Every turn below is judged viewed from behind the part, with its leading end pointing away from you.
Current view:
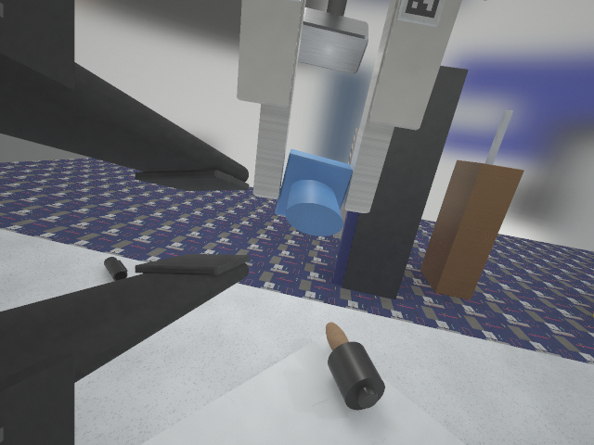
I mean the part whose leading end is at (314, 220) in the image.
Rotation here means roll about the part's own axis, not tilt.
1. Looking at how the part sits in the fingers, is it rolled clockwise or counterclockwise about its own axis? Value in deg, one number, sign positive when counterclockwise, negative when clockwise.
6

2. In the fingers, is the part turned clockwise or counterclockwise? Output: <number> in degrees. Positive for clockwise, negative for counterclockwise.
-6
